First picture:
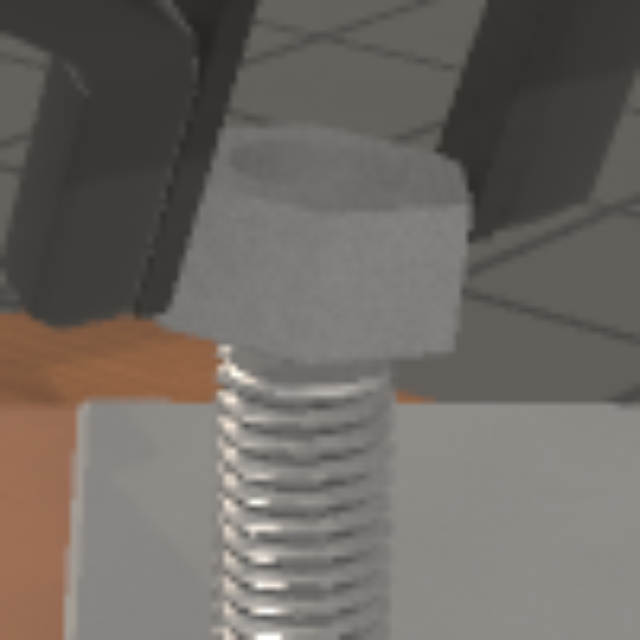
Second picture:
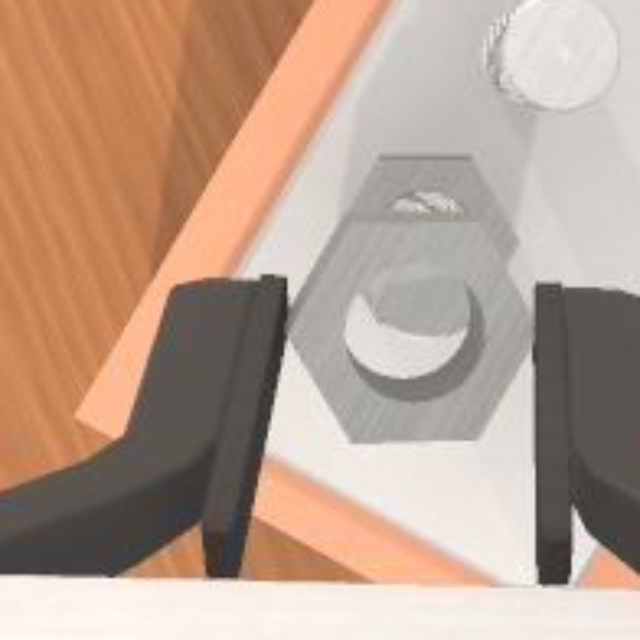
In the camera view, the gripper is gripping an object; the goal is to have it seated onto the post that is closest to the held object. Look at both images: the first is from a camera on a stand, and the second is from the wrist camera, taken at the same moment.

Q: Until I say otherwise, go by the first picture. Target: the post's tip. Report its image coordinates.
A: (309, 358)
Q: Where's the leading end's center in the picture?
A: (302, 316)
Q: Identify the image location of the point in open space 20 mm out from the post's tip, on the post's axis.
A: (317, 11)
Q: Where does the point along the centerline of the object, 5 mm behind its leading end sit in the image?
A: (312, 229)
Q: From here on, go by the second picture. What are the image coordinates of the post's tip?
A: (427, 281)
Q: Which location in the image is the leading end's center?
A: (404, 313)
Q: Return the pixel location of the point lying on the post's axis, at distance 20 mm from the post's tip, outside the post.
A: (429, 324)
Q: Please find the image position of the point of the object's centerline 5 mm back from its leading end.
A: (411, 324)
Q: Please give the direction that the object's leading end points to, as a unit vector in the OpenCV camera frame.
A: [-0.16, -0.08, 0.98]
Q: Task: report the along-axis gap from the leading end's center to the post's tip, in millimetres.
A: 3.4
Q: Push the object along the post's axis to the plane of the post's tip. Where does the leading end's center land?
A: (405, 306)
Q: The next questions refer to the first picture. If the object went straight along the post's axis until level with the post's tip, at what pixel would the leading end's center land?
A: (301, 374)
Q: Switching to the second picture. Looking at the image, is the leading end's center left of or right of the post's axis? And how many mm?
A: 1.8 mm left
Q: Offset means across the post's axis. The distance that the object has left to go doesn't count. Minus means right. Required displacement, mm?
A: -1.8 mm
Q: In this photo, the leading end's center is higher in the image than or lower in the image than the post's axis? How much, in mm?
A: 2.0 mm lower
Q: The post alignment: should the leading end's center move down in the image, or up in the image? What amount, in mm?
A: 2.0 mm up
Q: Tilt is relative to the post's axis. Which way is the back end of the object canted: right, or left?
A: It's canted right.
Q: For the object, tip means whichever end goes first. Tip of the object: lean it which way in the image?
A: Right
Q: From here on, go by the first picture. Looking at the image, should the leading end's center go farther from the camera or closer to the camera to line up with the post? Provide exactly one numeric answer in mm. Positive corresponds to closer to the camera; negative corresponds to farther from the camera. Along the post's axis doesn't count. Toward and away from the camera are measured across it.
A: -2.6
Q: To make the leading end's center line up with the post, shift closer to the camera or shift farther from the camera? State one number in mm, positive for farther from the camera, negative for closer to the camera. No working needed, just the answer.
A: 2.6
